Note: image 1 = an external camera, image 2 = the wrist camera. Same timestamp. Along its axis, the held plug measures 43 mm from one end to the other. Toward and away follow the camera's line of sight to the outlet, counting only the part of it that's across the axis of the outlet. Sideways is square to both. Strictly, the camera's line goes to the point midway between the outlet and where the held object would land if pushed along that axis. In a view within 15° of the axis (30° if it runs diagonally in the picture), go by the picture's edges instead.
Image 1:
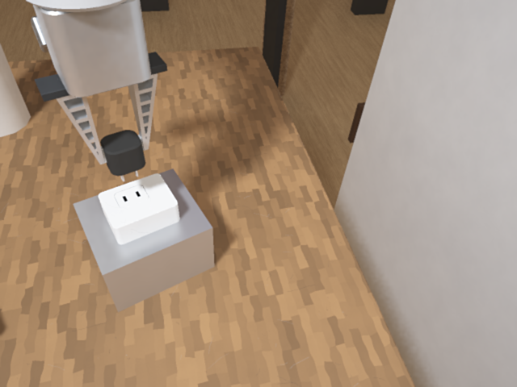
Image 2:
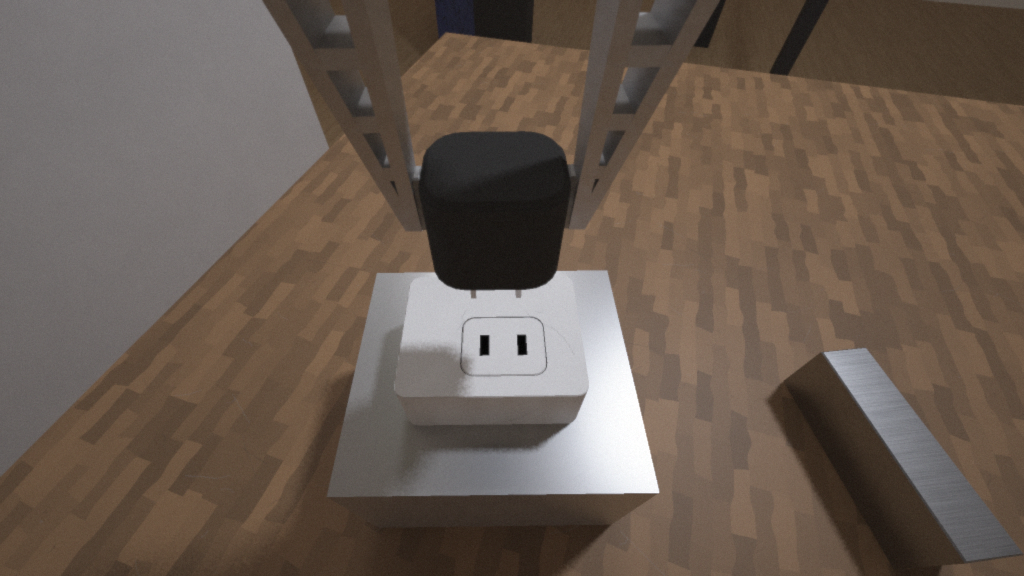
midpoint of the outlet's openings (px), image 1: (131, 196)
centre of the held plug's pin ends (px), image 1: (129, 177)
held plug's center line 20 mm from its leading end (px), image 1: (125, 160)
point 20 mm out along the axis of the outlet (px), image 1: (127, 181)
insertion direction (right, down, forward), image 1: [-0.05, 0.68, 0.73]
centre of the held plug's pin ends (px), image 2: (496, 290)
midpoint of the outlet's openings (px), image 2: (503, 344)
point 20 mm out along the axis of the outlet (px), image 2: (503, 311)
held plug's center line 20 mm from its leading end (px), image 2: (495, 241)
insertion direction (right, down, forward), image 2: [0.01, 0.61, 0.79]
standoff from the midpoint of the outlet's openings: 27.2 mm
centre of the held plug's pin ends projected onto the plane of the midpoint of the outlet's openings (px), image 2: (496, 338)
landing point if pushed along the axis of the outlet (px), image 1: (134, 197)

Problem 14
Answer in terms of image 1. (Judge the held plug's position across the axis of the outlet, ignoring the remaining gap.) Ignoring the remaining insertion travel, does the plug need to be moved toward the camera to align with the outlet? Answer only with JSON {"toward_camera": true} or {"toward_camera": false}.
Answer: {"toward_camera": false}

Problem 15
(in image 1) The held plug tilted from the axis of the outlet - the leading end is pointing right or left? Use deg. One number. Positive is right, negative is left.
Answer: 0.0

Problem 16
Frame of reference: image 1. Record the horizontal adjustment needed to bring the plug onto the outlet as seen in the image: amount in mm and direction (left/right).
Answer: 2.7 mm left

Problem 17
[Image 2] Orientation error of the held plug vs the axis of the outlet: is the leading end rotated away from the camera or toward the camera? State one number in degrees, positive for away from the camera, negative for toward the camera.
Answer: 0.0
